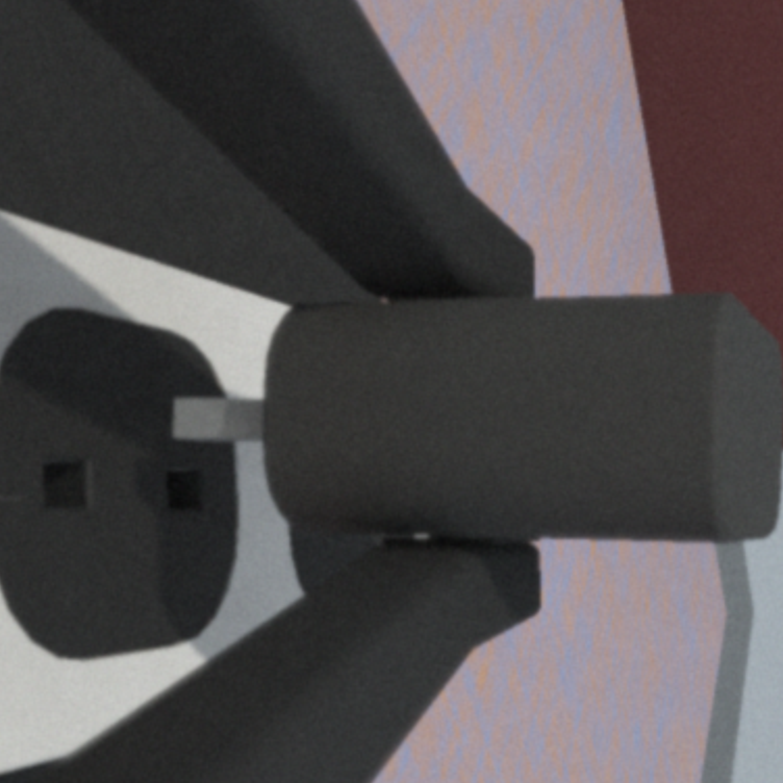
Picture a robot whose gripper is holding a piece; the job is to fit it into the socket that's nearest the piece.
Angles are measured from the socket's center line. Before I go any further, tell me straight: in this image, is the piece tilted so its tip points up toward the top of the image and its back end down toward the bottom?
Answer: Yes

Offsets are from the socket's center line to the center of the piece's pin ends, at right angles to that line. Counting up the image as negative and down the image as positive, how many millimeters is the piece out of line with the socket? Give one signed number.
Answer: -6 mm

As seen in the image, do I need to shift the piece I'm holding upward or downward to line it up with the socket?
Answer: downward

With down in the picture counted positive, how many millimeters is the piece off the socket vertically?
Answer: -6 mm

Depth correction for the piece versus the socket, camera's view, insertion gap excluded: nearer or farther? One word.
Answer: nearer

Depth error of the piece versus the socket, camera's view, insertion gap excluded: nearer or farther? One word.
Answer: farther
